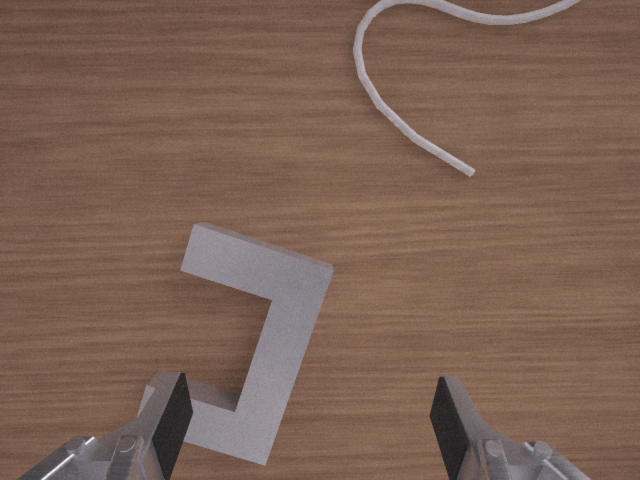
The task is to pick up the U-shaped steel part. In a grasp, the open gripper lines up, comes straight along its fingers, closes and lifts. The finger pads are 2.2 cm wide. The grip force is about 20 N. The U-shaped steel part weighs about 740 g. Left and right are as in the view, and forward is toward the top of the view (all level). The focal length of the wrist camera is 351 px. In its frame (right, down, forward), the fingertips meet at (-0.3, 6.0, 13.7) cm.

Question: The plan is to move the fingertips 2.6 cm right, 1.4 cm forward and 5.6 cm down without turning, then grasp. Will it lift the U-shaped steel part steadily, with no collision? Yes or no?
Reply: No
